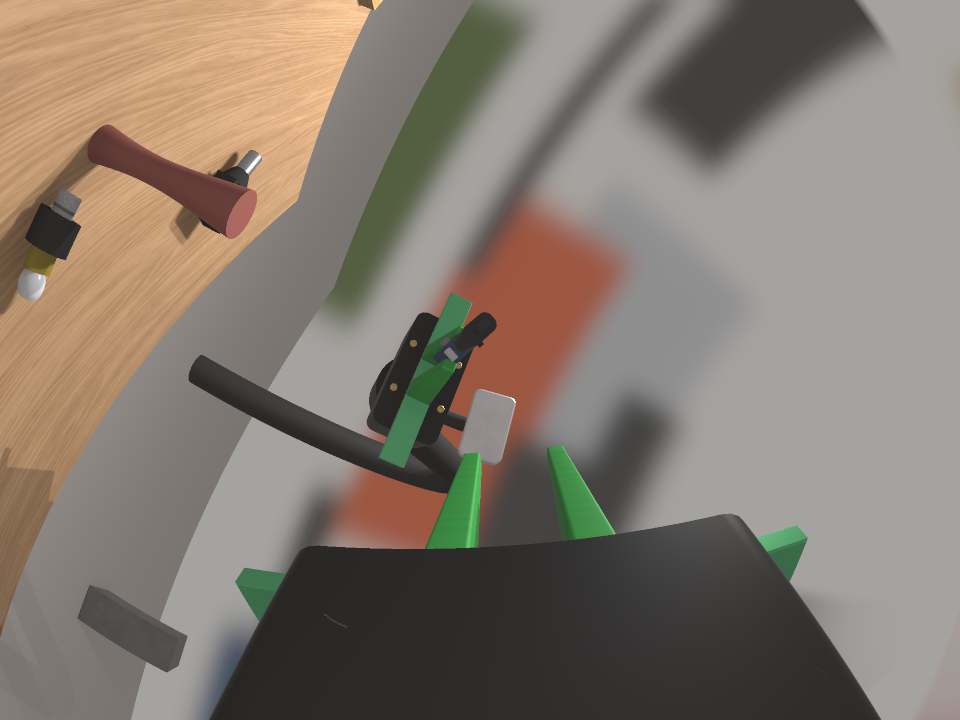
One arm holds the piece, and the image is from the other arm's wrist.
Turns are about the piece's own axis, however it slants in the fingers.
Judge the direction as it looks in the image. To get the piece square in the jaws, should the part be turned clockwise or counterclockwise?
Counterclockwise
